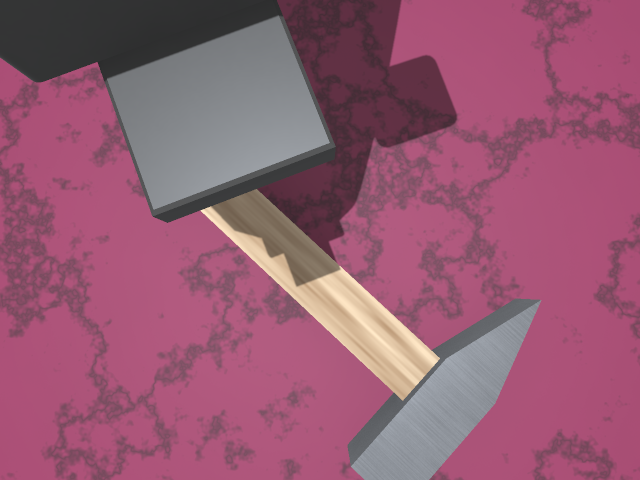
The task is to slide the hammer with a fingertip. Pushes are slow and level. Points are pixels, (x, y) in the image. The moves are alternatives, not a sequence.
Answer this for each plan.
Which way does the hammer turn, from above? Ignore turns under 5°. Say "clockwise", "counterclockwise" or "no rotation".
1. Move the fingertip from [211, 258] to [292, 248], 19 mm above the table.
clockwise
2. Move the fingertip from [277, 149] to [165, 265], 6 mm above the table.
counterclockwise
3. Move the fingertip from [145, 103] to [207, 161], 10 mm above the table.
no rotation
